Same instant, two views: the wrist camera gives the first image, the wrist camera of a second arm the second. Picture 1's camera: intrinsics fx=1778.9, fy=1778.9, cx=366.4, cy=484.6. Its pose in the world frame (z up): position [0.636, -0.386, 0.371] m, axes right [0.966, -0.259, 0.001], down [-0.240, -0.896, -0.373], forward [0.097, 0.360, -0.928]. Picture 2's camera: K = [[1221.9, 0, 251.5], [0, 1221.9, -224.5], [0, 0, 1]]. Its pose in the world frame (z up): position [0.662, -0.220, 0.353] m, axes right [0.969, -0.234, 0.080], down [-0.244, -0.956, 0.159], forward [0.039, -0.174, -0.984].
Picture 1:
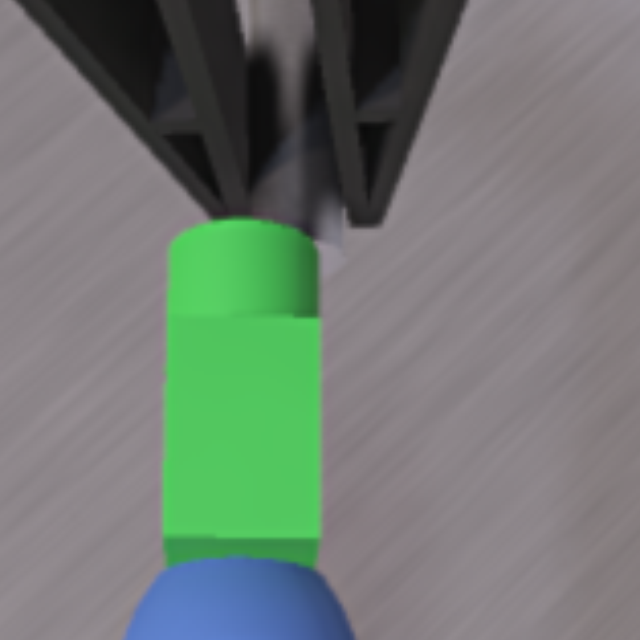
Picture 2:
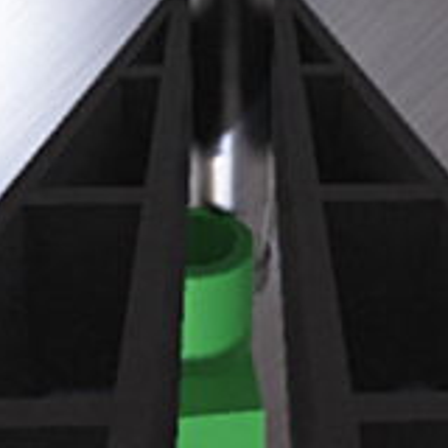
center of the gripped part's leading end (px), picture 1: (244, 252)
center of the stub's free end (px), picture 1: (297, 260)
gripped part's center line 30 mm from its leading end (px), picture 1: (241, 539)
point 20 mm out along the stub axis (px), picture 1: (300, 443)
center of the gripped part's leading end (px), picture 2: (193, 240)
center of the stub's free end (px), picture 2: (231, 194)
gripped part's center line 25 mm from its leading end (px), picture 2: (192, 418)
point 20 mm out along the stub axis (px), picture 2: (232, 329)
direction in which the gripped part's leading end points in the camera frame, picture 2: [0.02, -0.98, -0.21]
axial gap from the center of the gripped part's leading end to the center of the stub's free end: 0.2 cm
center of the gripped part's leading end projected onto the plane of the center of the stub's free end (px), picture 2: (193, 226)
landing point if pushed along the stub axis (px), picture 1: (244, 234)
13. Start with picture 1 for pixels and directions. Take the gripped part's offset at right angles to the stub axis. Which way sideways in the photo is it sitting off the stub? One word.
left
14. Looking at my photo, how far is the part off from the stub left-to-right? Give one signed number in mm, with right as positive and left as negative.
-5 mm
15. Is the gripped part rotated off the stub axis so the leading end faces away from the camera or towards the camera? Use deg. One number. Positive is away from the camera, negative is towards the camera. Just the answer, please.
2
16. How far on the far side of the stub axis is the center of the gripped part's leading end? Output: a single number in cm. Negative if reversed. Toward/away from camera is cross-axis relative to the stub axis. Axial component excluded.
-0.6
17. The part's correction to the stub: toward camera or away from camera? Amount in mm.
Away from camera, 6 mm.
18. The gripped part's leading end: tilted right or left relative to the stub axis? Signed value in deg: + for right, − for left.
1
